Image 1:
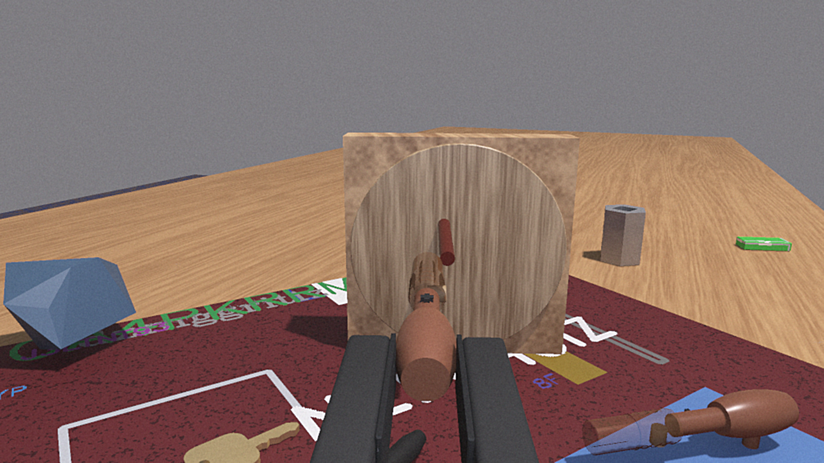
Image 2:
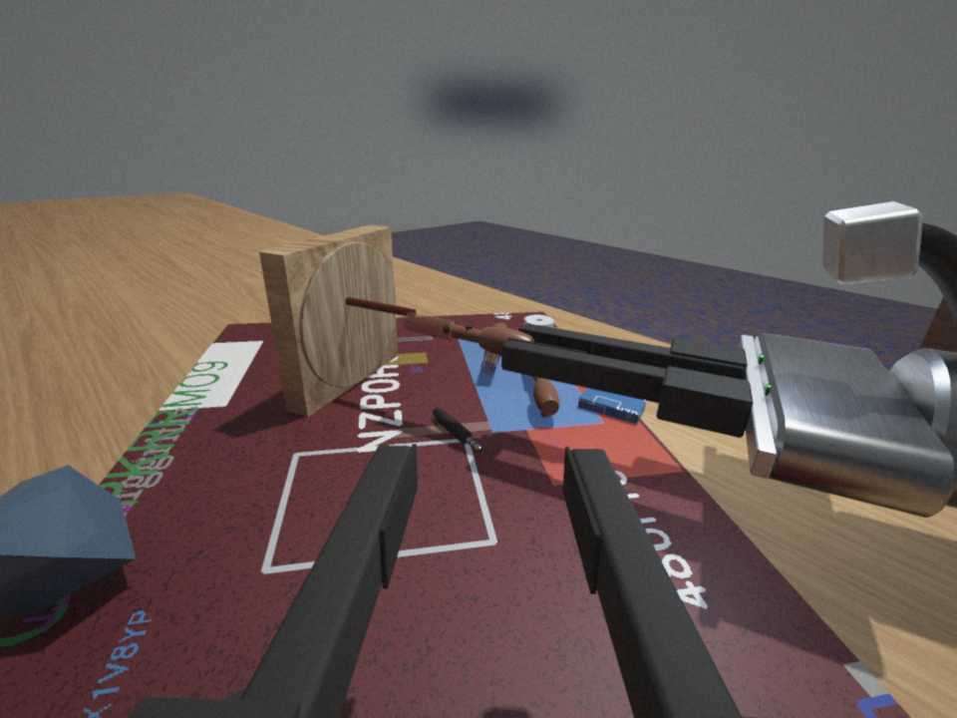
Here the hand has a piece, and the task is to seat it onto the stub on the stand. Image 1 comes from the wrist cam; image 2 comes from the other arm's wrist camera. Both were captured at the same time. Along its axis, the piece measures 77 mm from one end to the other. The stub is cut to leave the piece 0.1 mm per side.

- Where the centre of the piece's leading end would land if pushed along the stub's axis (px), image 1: (427, 265)
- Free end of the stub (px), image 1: (447, 258)
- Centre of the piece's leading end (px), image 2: (408, 321)
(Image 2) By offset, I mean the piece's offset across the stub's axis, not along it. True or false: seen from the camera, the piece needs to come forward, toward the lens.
False
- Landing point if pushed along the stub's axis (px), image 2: (407, 321)
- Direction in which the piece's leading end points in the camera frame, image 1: [0.03, -0.28, 0.96]
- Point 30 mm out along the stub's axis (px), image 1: (450, 288)
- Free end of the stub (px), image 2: (413, 313)
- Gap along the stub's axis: 0 mm
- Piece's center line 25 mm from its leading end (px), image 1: (427, 292)
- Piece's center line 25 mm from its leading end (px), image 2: (445, 329)
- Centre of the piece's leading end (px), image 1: (427, 266)
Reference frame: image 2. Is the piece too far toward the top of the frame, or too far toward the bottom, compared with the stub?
Too far toward the bottom
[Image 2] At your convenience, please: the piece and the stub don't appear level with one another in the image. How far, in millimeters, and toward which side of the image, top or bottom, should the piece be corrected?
Toward the top, 5 mm
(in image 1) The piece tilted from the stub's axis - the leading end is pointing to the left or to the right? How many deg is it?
0 degrees
